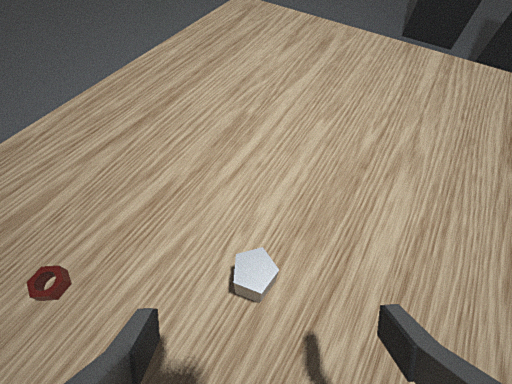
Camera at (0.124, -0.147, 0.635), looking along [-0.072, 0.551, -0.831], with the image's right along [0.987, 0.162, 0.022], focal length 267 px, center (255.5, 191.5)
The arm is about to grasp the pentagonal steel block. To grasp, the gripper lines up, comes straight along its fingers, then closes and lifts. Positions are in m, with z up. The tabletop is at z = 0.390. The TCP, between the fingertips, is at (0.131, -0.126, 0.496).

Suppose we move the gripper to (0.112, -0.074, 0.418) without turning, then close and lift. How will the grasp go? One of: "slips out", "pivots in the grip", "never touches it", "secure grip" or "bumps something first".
secure grip
